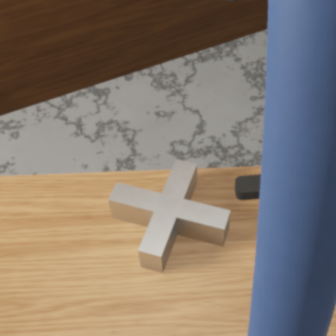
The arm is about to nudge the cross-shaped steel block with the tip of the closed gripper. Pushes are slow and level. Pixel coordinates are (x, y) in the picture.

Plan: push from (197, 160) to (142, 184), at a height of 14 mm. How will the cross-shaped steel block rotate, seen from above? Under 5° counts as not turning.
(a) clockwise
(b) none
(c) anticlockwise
c
